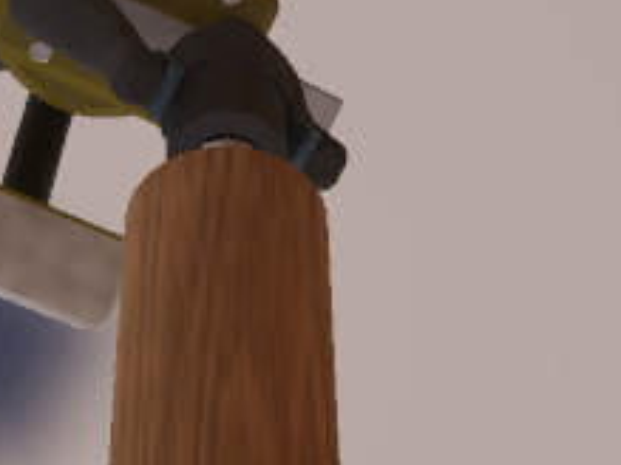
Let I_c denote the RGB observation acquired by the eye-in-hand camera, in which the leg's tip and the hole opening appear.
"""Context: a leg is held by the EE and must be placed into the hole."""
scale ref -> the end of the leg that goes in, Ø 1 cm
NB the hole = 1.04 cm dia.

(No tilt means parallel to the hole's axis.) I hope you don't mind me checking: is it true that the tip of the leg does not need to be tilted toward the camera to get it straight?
Yes
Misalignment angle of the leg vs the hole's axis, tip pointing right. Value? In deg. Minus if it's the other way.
2
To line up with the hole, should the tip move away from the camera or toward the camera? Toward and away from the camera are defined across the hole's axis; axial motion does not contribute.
Away
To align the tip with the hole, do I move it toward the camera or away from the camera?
Away
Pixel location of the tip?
[226, 166]
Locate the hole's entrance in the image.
[227, 165]
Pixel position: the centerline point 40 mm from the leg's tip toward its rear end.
[224, 391]
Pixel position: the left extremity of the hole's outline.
[190, 167]
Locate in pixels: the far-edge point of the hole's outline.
[228, 195]
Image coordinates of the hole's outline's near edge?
[226, 133]
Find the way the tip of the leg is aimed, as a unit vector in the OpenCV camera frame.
[0.02, -0.69, 0.72]
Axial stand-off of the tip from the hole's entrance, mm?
10.2 mm
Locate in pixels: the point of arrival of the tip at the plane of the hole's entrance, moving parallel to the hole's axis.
[225, 126]
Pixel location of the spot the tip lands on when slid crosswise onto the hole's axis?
[229, 206]
